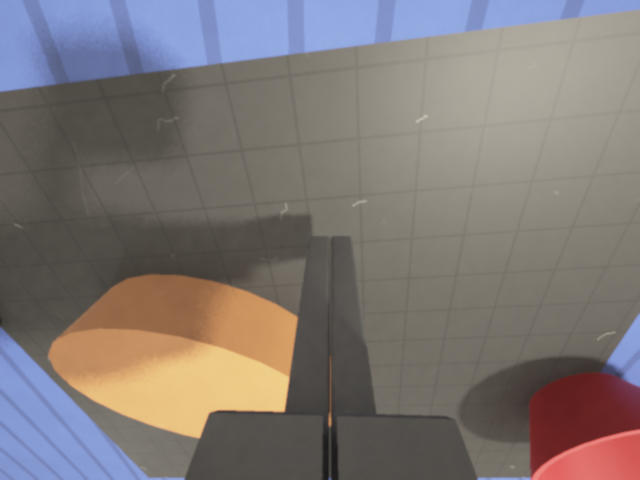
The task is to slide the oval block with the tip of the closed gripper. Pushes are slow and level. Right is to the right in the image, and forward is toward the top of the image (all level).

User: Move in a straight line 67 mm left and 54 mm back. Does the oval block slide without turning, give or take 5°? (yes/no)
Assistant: no

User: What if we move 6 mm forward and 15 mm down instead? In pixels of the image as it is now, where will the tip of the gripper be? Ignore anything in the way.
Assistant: (330, 229)

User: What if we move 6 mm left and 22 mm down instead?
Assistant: (318, 233)

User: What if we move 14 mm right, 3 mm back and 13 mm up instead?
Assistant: (368, 286)

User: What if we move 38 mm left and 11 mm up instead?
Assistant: (229, 273)

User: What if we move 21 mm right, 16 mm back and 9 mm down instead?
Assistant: (375, 278)

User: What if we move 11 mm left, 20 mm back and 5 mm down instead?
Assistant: (304, 289)
